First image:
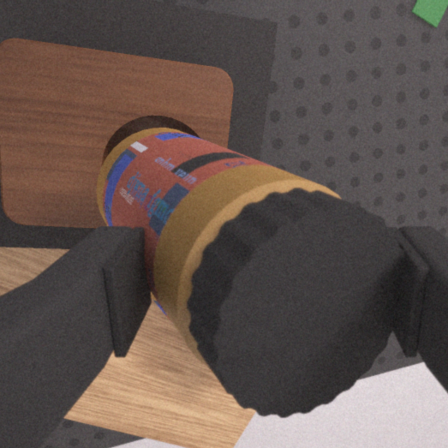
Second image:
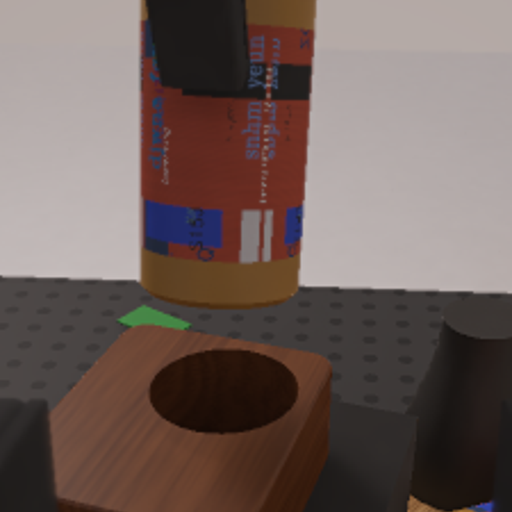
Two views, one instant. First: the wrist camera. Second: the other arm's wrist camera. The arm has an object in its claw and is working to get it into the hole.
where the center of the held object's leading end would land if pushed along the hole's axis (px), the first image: (157, 169)

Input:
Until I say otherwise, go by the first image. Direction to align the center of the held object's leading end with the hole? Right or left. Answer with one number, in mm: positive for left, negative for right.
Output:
-0.1

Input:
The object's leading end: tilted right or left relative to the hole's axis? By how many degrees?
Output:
left, 15°

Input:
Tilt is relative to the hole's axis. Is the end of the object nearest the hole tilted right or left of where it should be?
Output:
left
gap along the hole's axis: 32.0 mm
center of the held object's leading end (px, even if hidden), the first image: (160, 189)
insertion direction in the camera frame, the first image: [-0.24, -0.34, 0.91]
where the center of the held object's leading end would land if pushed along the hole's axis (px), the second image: (223, 388)
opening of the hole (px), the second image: (223, 388)
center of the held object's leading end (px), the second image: (219, 291)
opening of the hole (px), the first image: (157, 169)
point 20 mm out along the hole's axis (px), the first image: (159, 181)
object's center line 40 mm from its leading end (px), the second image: (224, 137)

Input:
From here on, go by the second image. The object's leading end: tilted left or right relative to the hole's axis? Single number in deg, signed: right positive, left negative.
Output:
-4
